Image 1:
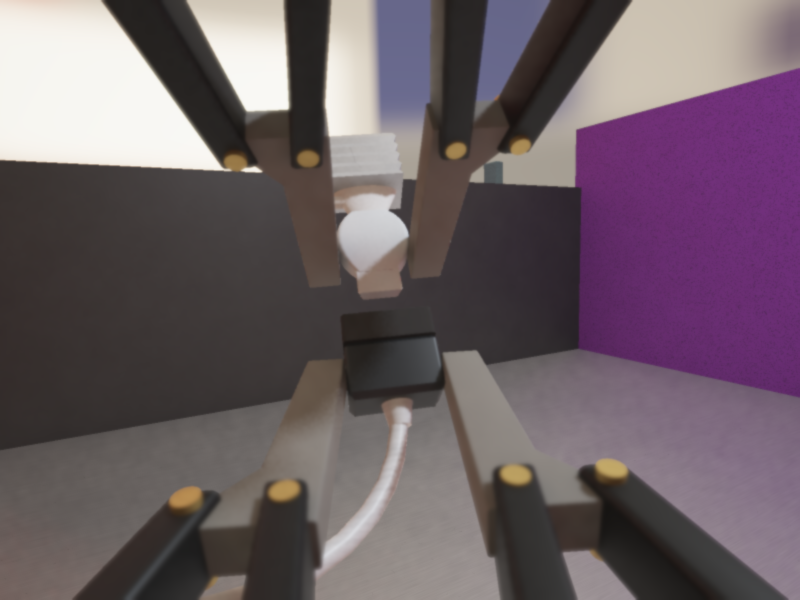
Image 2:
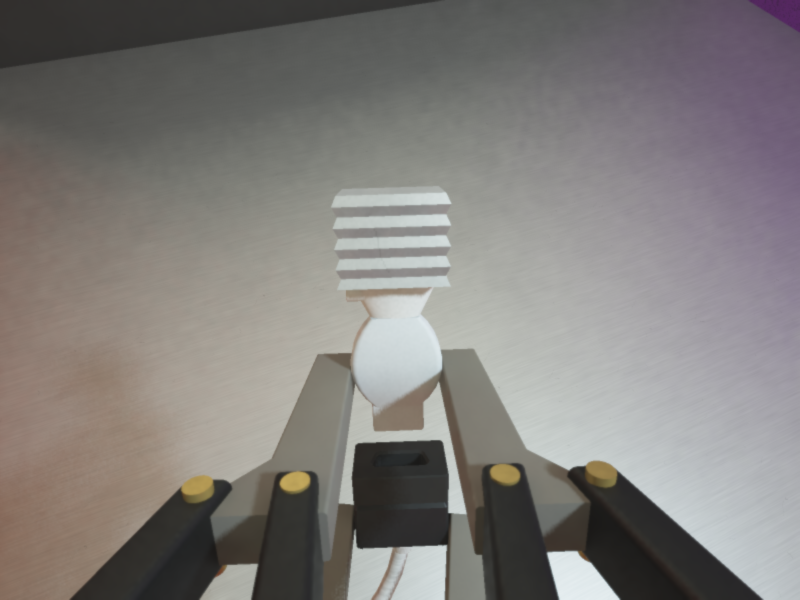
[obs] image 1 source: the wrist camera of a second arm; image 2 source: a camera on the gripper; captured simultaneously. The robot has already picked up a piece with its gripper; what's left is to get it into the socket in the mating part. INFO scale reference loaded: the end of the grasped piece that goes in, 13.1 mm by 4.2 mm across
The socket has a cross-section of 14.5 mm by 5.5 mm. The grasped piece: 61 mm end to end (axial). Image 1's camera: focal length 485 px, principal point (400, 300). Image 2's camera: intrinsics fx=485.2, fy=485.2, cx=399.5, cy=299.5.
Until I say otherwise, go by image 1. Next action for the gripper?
It's lined up and straight, so slide it straight in.

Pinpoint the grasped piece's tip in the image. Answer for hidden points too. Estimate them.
(380, 294)

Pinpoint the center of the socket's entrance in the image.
(384, 323)

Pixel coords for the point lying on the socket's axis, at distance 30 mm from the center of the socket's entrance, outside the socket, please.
(372, 240)

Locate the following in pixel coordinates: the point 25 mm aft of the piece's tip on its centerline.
(370, 229)

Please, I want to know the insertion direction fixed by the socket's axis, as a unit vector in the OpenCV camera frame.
[0.15, 0.85, -0.51]

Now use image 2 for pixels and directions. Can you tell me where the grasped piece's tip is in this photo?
(398, 426)

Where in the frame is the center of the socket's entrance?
(399, 457)

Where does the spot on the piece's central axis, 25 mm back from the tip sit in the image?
(395, 338)

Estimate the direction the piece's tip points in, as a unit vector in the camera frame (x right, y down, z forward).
[0.03, 0.95, 0.31]

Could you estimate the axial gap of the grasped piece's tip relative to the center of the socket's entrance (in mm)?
9.7

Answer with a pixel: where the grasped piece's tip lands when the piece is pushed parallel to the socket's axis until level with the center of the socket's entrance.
(399, 457)

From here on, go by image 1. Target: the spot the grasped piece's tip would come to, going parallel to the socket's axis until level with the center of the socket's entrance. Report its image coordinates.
(384, 323)
